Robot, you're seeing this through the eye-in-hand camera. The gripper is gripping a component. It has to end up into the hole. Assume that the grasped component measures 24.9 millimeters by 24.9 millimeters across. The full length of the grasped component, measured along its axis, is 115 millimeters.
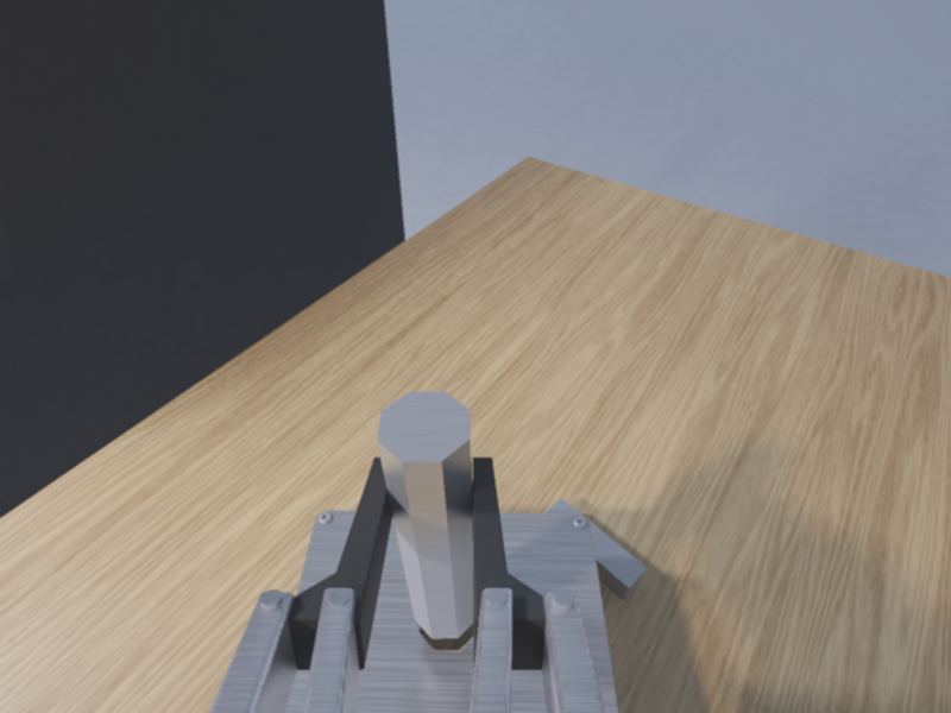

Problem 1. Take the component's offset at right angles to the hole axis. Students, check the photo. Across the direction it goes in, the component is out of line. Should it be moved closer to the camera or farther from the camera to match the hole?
Farther
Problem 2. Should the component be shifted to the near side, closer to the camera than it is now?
No
